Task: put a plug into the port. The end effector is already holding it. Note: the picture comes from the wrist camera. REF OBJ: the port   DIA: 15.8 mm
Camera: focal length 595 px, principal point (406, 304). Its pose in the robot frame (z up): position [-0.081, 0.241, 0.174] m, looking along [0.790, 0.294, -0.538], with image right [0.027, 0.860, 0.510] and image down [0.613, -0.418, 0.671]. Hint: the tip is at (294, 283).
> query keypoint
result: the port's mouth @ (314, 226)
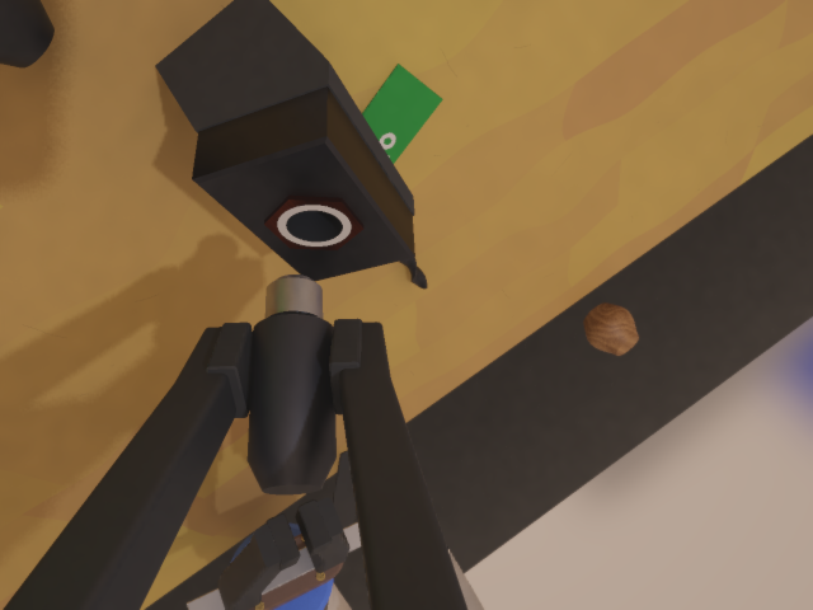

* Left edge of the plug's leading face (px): (274, 283)
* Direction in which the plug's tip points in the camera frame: [-0.07, -0.90, 0.44]
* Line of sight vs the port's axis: 56°
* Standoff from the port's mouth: 0.0168 m
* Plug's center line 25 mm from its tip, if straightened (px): (291, 370)
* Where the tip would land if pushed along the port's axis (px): (296, 231)
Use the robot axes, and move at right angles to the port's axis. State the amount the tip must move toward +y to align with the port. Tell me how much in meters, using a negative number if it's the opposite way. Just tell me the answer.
0.0046
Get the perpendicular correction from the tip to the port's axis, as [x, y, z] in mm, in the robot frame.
[-2.0, 4.6, 2.9]
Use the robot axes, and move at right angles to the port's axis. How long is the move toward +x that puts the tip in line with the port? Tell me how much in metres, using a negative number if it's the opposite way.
-0.0020
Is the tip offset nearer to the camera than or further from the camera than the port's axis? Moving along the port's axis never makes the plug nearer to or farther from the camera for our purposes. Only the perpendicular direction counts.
Further
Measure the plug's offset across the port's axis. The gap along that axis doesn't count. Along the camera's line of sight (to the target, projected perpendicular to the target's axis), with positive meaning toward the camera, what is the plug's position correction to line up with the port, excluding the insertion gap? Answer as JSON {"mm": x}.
{"mm": 3.0}
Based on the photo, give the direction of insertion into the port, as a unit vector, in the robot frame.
[-0.19, 0.46, -0.87]
